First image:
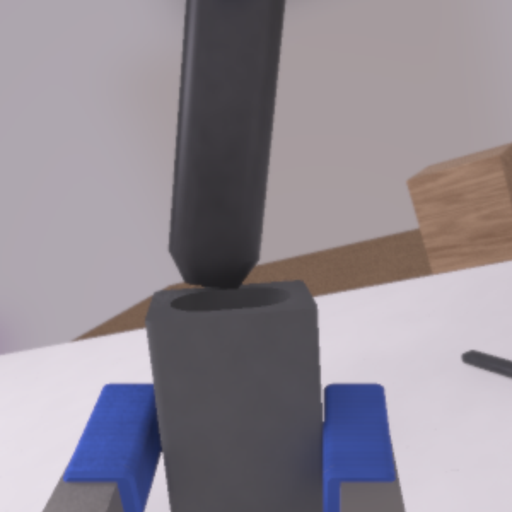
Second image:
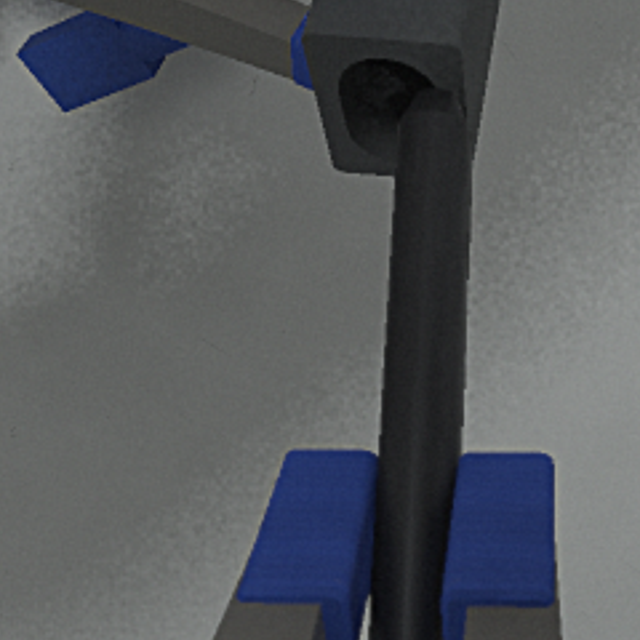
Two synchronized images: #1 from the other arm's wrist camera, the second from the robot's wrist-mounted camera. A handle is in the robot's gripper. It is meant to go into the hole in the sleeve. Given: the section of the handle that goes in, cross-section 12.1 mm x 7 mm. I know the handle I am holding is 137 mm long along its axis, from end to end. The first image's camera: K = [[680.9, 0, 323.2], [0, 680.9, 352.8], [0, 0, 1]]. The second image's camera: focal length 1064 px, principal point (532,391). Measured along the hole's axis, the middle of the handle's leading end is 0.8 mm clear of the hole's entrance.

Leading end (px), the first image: (211,285)
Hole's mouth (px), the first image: (231,298)
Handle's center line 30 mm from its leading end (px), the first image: (232,47)
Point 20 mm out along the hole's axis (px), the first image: (216,135)
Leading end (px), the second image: (437,108)
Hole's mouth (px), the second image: (392,114)
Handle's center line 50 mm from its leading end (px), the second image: (413,616)
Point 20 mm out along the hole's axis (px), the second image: (357,276)
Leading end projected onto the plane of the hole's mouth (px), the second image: (439,102)
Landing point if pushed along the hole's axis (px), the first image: (212,291)
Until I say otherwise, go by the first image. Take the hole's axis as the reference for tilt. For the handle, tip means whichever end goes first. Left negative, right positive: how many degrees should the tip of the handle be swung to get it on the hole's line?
10°
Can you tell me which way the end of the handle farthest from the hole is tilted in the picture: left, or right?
Right
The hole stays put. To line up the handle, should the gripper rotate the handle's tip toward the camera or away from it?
Rotate the tip 5° away from the camera.
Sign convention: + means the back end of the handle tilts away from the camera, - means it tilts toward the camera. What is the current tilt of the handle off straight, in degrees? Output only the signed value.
+5
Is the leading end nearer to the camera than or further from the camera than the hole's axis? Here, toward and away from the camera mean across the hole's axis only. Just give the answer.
Further
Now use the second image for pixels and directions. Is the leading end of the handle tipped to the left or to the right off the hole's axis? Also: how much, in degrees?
Left, 7°
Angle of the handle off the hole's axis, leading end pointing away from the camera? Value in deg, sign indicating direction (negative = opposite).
-9
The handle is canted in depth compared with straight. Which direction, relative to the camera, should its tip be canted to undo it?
Away from the camera
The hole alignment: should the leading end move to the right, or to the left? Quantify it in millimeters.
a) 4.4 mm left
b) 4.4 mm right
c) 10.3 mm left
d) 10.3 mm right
a
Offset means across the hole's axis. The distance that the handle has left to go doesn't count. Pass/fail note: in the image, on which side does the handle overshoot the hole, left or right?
Right
